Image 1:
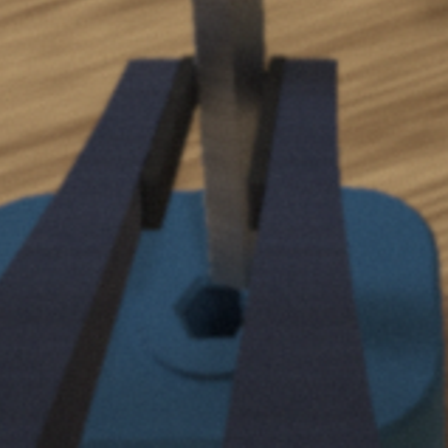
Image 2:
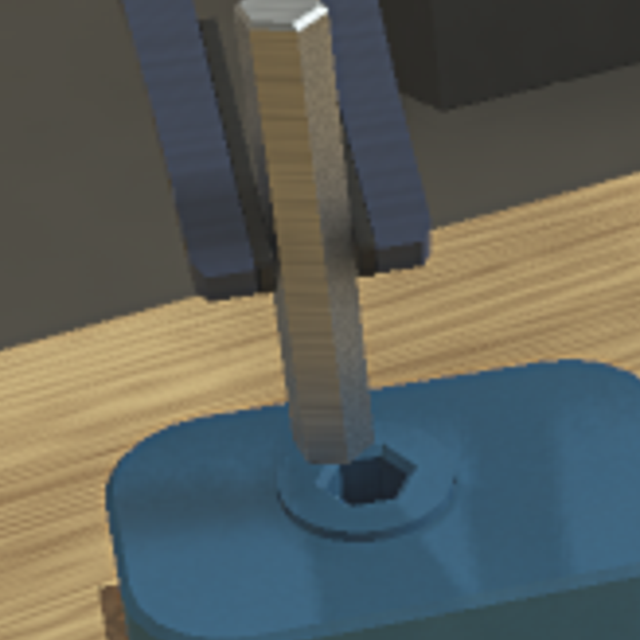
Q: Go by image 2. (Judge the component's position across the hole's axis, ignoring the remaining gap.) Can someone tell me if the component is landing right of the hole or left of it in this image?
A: It's landing left of it.
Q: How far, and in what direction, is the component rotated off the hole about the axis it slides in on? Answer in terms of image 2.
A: 20 degrees clockwise
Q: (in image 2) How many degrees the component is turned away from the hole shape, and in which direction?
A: 20° clockwise
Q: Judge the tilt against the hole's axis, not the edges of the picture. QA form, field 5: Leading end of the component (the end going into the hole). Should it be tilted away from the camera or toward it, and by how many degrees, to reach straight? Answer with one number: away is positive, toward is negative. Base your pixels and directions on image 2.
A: -2°
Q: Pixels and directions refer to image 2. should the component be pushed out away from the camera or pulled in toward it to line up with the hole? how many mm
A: pushed out away from the camera, 1.1 mm
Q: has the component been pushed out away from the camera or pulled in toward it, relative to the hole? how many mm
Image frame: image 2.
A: pulled in toward the camera, 1.1 mm
